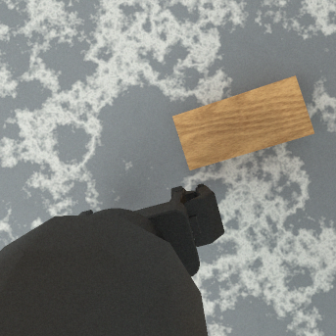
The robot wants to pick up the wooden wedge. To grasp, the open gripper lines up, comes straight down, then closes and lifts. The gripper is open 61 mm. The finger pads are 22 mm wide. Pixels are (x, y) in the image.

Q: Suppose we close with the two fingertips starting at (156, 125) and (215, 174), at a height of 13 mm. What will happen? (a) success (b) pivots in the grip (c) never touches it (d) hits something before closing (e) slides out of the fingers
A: c
